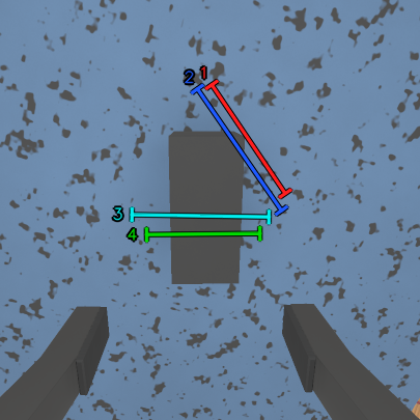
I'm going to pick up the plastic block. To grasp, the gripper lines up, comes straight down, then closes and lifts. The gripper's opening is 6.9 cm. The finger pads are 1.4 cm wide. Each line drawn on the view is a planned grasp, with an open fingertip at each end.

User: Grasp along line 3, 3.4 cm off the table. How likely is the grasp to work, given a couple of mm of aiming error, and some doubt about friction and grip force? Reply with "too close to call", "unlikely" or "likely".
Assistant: likely
